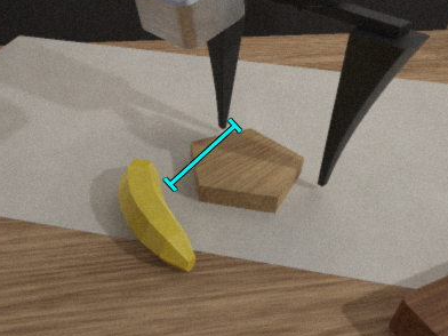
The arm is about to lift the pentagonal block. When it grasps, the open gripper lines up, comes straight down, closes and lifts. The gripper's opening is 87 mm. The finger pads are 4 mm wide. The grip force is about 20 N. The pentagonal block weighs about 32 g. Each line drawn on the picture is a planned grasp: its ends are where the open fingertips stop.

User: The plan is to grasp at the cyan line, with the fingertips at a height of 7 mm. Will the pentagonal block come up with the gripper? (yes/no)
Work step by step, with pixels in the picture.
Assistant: Open fingertips: [170, 184] and [234, 125]
Way in: clear.
The fingers overlap it by 6 mm from their tips.
They meet a corner or a slope.
That's too steep for friction to hold.
Answer: no
